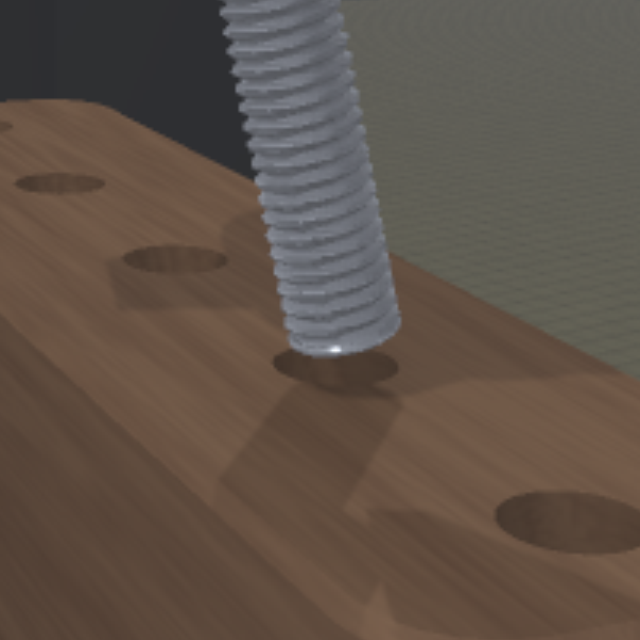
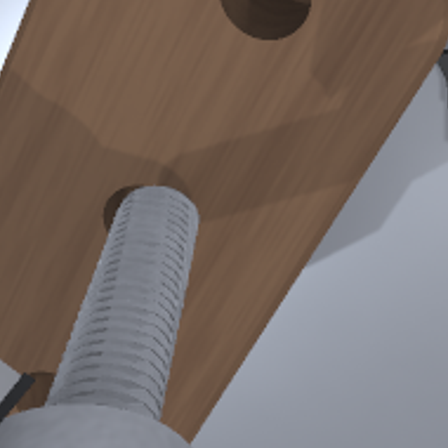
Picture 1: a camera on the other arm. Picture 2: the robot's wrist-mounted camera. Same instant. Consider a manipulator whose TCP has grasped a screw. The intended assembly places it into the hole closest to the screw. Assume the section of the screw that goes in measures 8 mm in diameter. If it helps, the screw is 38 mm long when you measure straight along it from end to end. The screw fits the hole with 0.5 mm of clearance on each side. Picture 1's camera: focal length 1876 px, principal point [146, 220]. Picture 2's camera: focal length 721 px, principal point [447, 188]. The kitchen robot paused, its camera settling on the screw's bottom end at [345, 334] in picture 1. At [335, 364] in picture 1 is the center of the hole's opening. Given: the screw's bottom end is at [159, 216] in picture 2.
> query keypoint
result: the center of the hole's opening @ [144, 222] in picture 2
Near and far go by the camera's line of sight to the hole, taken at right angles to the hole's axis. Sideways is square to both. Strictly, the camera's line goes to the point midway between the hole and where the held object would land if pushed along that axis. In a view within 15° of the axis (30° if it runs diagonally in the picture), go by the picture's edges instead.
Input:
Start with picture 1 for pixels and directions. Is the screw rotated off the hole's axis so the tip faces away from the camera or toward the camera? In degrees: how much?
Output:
away, 5 degrees
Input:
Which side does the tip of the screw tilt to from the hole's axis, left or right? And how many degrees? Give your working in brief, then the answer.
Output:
Tip at [345, 334]
20 mm back along its center line: [289, 50]
If it were straight, that would be at [356, 40]
The difference has a component of 66.4 px left
At about 15.46 px/mm, that's 66.4 / 15.46 = 4.3 mm
Its rear end leans asin(4.3 / 20) = 12° that way, so its tip points right
Answer: right, 12 degrees
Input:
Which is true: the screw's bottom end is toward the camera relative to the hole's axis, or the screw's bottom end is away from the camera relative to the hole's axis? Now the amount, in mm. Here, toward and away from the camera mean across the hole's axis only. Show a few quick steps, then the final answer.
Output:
Picture 1: tip at [345, 334], hole at [335, 364]
Picture 2: tip at [159, 216], hole at [144, 222]
Let g be the gap along the axis, d the offset away from picture 1's camera, and s the offset to the right in picture 1
s ≈ 0.6 mm
In picture 1 it looks 2.1 mm out along the axis: 0.95 g + 0.32 d = 2.1
In picture 2 it looks -1.4 mm out along the axis: 0.56 g + 0.79 d - 0.25 s = -1.4
Solving: g = 3.6 mm, d = -4.1 mm
Answer: toward, 4.1 mm
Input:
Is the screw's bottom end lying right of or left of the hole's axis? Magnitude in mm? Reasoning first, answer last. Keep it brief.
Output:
Tip at [345, 334], hole at [335, 364]
Gap along the axis ≈ 3.6 mm
Pushed straight in, it lands at [343, 384]
Its miss has a component of 8.3 px right
Scale that way ≈ 14.47 px/mm
Offset = 8.3 / 14.47 = 0.6 mm
Answer: right, 0.6 mm
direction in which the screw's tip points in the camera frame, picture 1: [0.21, 0.93, 0.30]
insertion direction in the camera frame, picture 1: [-0.01, 0.97, 0.25]
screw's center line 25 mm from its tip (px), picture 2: [107, 402]
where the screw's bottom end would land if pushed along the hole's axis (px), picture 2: [171, 201]
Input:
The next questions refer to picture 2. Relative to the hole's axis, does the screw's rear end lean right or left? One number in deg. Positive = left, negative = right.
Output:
-13
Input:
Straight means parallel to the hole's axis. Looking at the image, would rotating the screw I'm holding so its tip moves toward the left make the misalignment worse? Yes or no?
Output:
Yes
